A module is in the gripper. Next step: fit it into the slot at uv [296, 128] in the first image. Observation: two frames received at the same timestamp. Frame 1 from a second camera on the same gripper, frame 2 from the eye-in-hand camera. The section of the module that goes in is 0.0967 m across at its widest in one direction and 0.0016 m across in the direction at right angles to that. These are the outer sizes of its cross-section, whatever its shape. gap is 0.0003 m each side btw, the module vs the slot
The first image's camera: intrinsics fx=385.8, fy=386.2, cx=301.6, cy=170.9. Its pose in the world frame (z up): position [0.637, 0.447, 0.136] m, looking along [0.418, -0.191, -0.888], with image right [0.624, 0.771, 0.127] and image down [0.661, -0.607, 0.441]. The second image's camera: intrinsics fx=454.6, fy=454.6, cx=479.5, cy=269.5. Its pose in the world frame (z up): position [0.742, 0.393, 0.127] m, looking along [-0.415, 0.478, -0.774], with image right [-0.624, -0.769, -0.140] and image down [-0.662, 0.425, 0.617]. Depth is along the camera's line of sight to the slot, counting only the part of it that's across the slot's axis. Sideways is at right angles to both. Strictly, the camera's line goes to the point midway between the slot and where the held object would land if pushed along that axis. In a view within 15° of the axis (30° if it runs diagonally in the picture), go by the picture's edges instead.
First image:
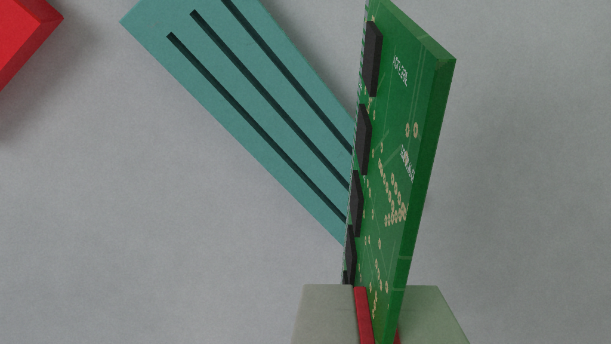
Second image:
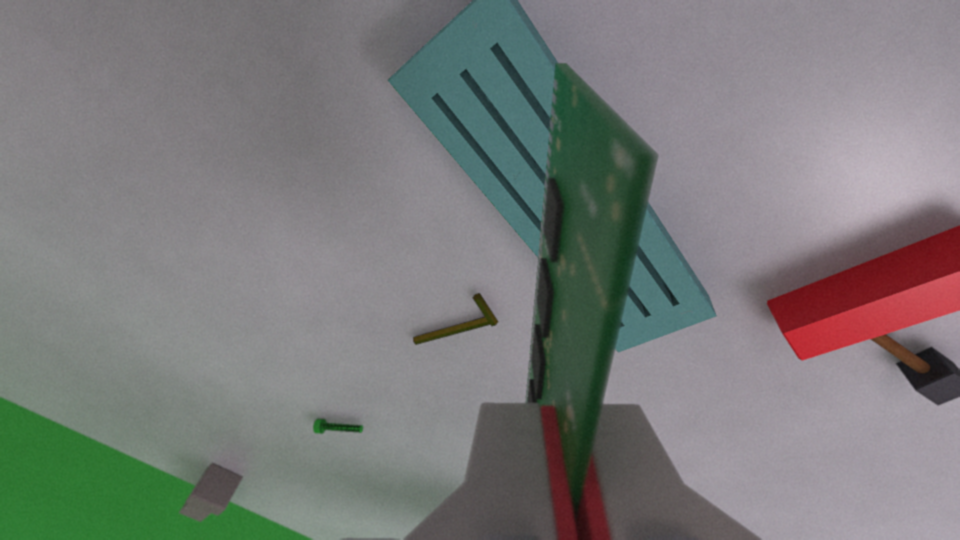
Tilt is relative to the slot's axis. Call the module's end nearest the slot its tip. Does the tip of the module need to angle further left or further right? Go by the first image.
Further left
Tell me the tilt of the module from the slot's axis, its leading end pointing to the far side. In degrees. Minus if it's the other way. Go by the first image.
-3
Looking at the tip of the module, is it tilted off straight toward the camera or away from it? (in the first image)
Toward
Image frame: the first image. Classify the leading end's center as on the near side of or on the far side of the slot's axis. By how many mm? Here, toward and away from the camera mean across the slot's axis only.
Far side, 5.6 mm
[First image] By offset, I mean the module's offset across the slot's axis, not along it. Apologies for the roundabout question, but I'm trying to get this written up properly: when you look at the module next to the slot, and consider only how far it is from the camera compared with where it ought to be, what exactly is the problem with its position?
It's too far from the camera
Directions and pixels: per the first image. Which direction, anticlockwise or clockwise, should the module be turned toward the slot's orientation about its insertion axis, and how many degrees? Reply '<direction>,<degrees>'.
anticlockwise,39
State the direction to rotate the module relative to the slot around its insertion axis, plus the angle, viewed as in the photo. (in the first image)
counterclockwise, 39°
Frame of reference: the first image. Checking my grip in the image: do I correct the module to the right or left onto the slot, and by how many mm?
Left, 6.2 mm
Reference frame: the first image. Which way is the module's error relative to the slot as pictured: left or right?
Right
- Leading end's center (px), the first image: (350, 206)
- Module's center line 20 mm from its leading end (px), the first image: (360, 268)
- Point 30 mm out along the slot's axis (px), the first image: (308, 166)
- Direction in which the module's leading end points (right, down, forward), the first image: [0.01, -0.54, 0.84]
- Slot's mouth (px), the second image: (569, 212)
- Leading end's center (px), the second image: (536, 316)
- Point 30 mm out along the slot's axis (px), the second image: (571, 277)
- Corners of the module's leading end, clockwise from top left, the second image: (553, 80), (564, 80), (526, 454), (520, 454)
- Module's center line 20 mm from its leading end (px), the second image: (548, 389)
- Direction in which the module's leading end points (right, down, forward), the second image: [0.01, -0.54, 0.84]
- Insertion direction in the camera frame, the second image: [0.14, -0.62, 0.77]
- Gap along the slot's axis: 47.5 mm
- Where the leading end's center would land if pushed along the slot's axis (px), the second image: (543, 201)
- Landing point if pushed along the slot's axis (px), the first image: (318, 136)
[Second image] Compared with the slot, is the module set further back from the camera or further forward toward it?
Further forward
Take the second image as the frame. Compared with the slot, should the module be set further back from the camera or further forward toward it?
Further back
